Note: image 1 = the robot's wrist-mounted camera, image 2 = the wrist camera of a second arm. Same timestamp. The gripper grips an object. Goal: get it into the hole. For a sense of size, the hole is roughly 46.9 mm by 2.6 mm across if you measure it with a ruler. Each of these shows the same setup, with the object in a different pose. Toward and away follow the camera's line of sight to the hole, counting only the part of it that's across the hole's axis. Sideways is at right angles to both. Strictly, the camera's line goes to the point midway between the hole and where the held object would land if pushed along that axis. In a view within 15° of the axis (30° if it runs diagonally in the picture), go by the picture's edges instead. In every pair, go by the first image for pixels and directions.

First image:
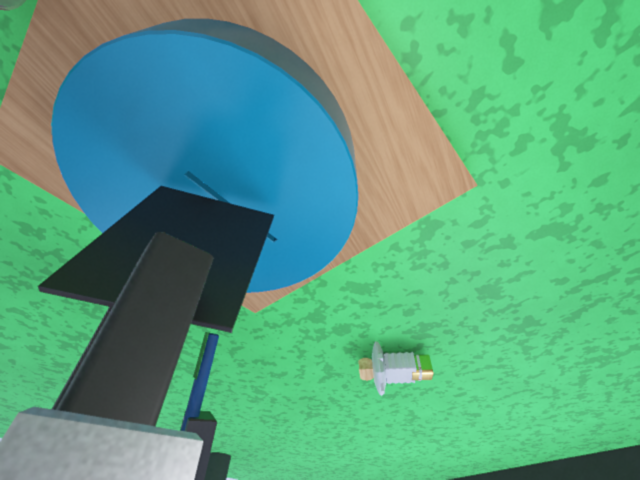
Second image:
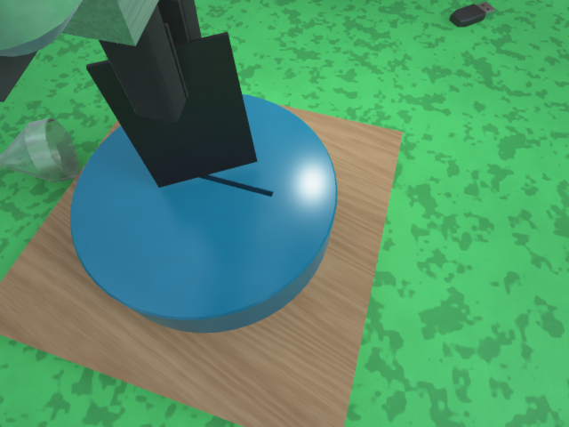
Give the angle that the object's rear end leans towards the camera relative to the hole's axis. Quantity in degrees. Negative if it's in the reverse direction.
7
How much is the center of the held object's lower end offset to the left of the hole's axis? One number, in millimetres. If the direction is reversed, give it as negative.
7.0
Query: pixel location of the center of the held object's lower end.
(218, 202)
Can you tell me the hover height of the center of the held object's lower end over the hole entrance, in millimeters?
2.8 mm

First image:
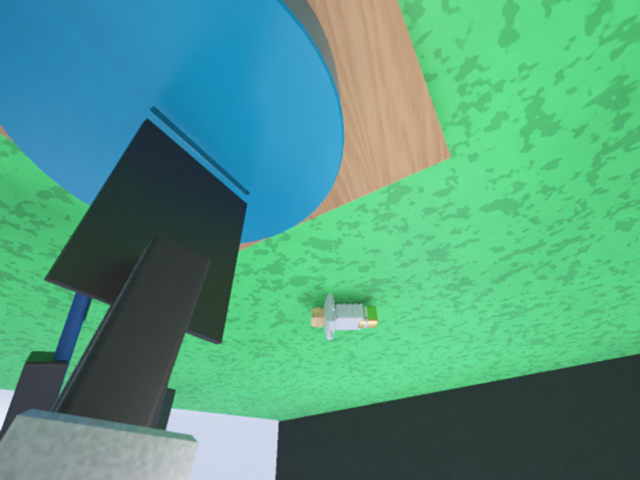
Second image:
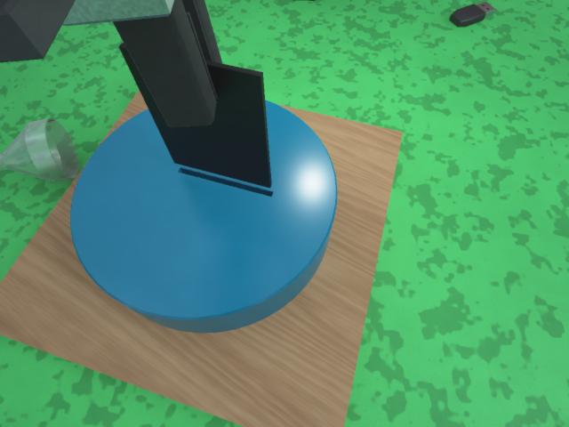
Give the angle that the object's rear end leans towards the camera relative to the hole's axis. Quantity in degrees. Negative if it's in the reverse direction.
0
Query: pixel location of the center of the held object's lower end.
(202, 167)
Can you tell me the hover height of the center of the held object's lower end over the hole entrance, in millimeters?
6.2 mm

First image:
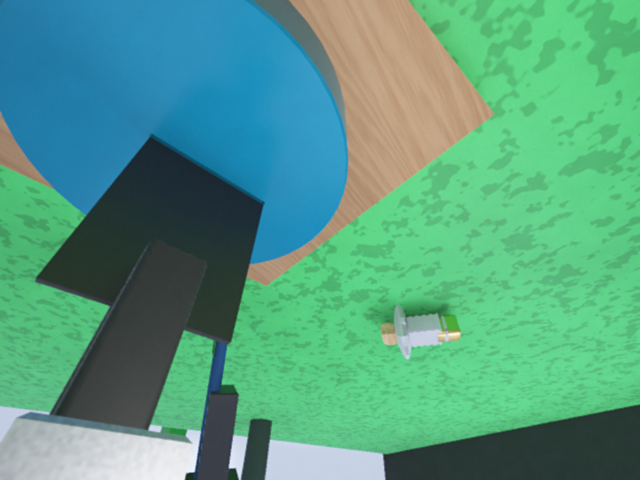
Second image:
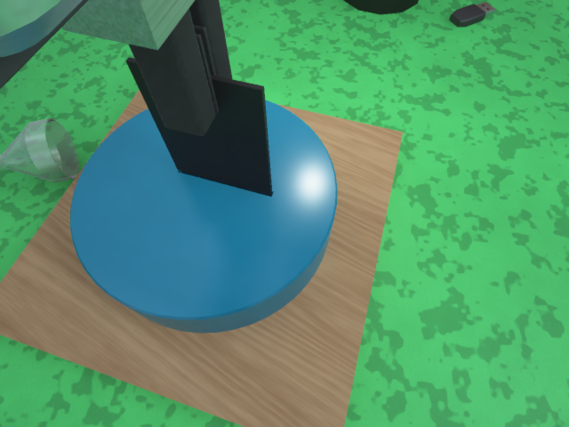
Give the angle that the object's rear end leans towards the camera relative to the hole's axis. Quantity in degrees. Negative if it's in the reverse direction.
0
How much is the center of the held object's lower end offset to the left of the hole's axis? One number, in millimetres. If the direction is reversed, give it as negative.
0.0
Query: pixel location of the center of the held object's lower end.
(211, 175)
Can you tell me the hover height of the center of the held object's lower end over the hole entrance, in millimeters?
1.0 mm

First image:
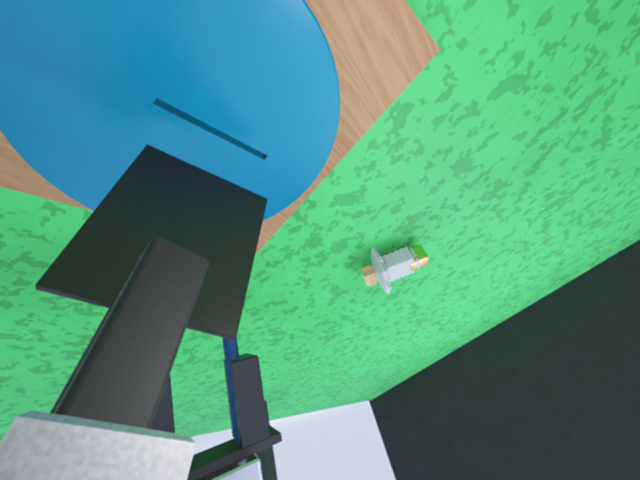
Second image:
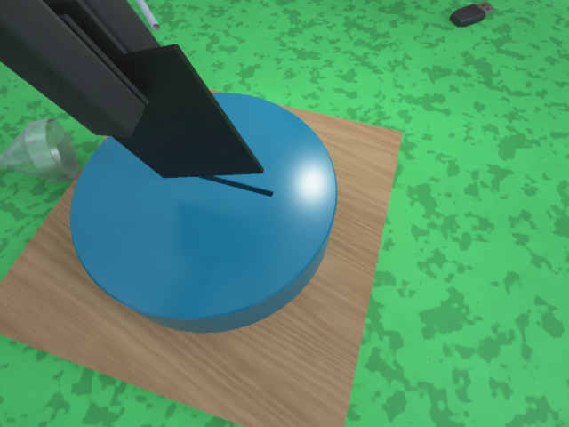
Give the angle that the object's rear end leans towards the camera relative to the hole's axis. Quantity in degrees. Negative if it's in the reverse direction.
0
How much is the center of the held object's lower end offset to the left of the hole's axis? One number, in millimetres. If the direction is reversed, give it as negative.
3.6
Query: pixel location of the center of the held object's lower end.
(211, 175)
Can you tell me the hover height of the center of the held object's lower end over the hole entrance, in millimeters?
17.4 mm
